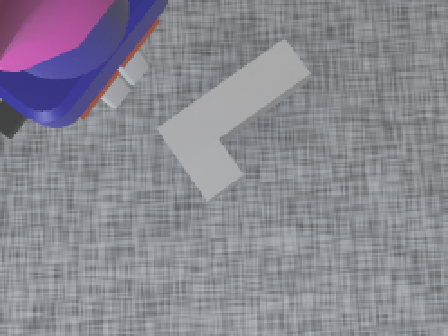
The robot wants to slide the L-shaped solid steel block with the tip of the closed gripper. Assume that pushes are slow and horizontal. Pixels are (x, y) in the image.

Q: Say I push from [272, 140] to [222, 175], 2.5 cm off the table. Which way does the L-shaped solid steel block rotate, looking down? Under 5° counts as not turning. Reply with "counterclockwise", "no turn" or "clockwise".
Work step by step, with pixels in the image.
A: In the image, it goes mostly left.
The center of mass is at [230, 118].
The push's line passes below the center of mass.
Pushing left, below the center of mass, turns it clockwise.
Answer: clockwise
